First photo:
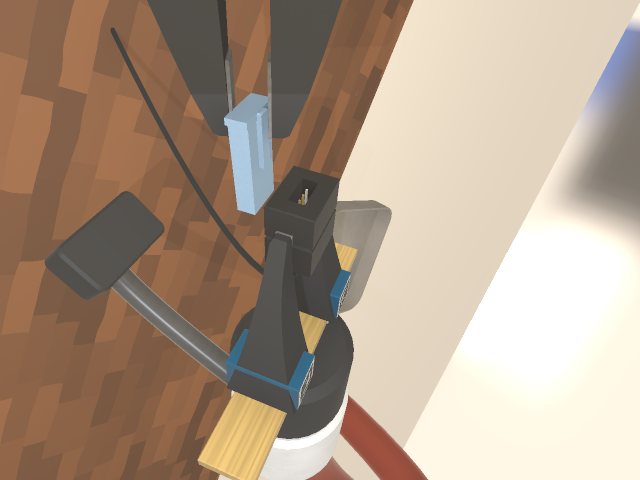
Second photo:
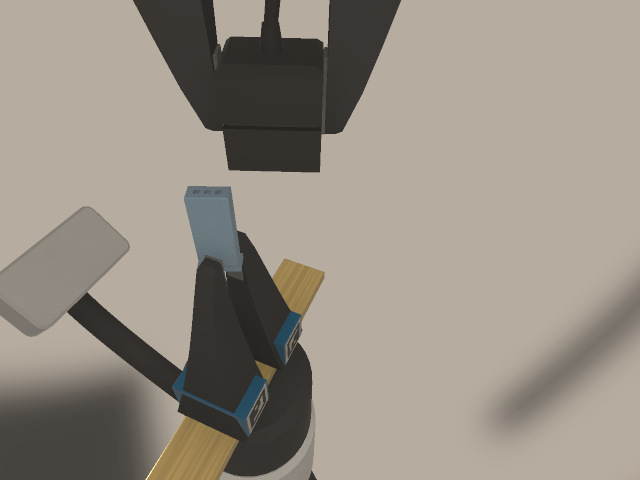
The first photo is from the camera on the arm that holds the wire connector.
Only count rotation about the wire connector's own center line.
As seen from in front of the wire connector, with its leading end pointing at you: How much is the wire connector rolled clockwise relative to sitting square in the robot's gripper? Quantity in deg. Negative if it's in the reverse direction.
-23

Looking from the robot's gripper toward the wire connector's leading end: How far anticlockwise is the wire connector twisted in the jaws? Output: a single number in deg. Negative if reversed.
-23

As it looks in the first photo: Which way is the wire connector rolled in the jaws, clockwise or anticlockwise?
clockwise

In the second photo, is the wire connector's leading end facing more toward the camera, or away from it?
toward

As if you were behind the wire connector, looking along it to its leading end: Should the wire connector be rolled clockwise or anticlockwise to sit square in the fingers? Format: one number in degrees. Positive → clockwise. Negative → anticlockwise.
-23
